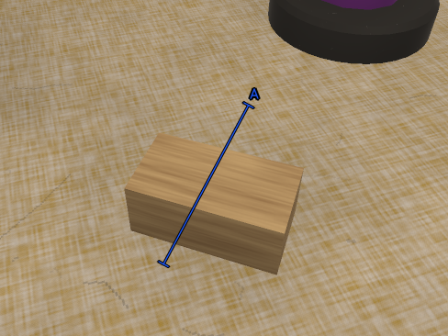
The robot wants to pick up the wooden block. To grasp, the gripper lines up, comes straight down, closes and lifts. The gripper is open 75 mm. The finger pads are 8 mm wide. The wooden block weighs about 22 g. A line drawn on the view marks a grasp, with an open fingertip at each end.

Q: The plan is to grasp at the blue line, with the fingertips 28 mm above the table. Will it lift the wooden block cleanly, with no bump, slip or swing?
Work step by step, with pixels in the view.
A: Open fingertips: (163, 264) and (248, 105)
Way in: clear.
Between the pads: nothing. They close 5 mm short of it.
Answer: No
